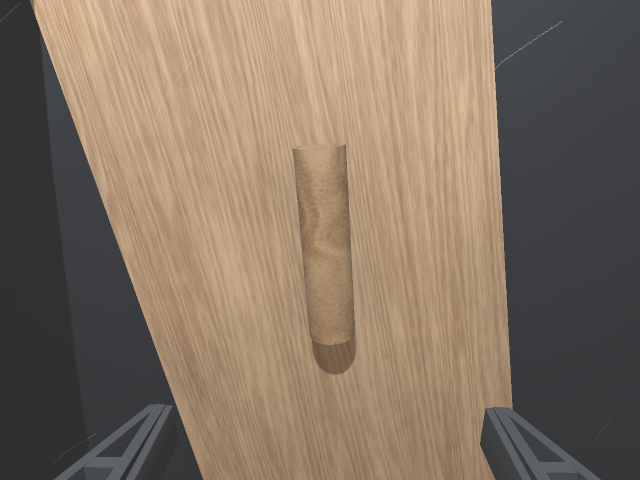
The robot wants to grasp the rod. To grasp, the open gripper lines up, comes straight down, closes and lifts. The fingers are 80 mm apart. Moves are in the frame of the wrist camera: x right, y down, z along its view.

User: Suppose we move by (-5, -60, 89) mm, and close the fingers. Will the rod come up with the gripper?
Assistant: No.
